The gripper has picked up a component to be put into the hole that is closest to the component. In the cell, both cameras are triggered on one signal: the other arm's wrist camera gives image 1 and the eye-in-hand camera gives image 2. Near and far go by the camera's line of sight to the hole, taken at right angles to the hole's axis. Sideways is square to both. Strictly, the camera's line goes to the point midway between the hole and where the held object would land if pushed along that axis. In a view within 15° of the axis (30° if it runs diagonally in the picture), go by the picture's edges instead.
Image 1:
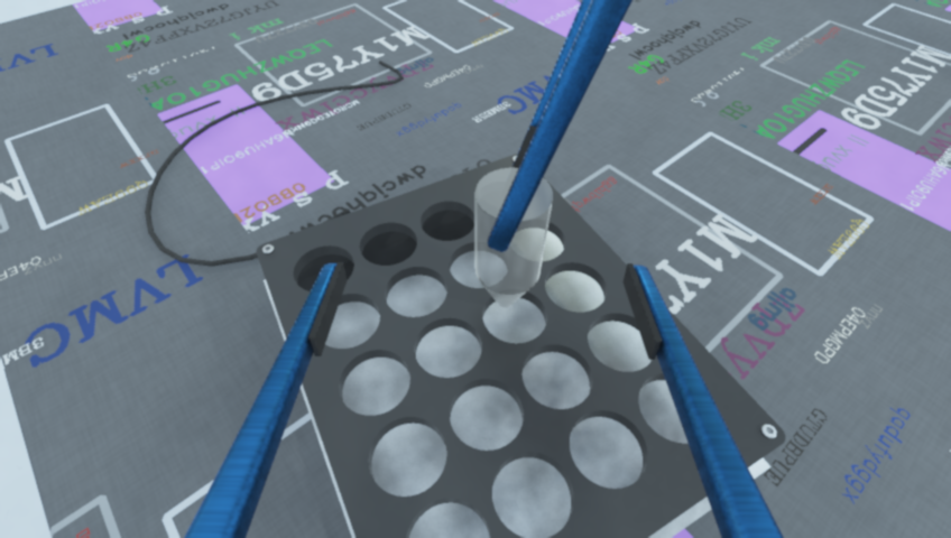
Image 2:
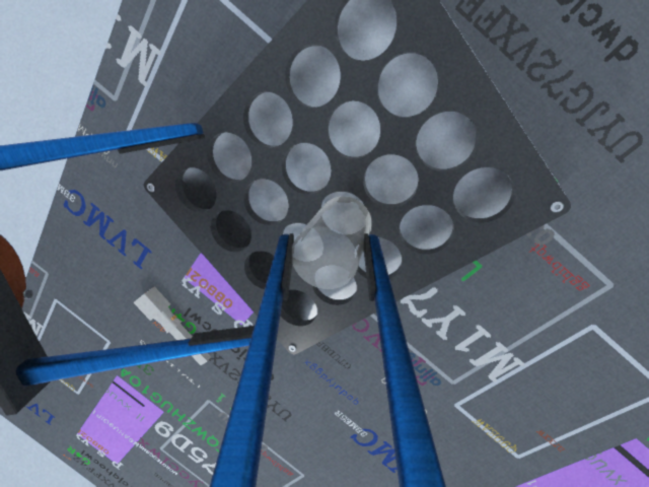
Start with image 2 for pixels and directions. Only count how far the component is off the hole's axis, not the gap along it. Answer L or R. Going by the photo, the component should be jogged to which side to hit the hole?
L
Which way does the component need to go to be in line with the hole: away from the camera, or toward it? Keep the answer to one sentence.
It needs to go away from the camera.
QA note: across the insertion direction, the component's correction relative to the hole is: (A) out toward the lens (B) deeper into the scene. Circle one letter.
B
